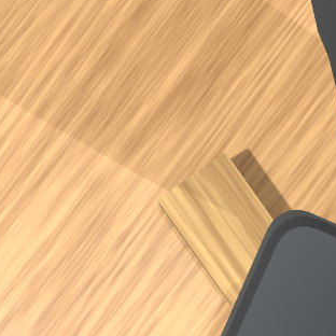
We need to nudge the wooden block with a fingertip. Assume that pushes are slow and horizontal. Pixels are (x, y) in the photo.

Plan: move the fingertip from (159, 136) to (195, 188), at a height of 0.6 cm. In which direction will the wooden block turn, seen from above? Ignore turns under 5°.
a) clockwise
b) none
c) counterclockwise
b
